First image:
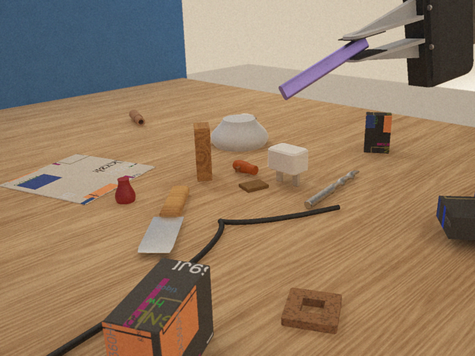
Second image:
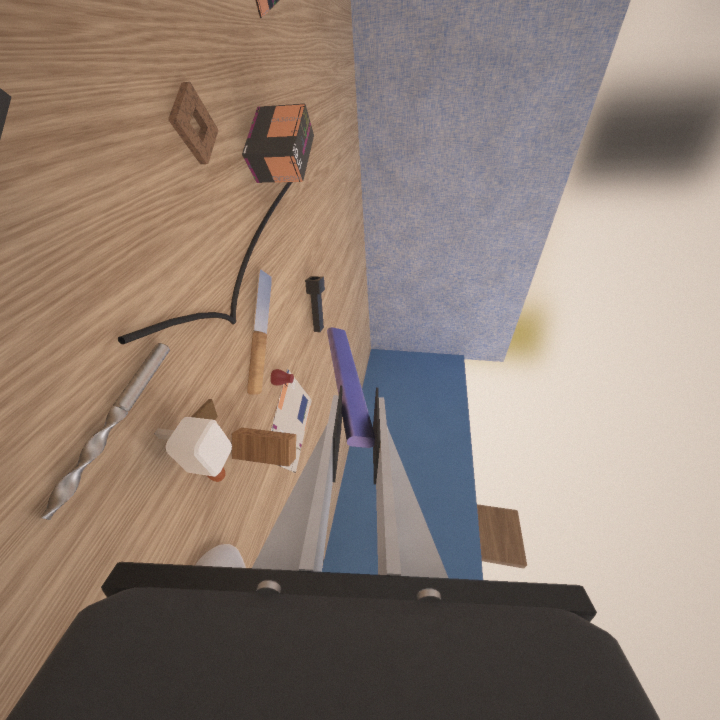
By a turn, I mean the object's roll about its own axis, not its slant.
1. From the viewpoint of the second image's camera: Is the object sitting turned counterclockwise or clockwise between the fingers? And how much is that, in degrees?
Clockwise, 16.4 deg

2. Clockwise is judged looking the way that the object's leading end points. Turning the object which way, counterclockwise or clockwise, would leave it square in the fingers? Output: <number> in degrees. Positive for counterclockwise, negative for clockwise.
16.4
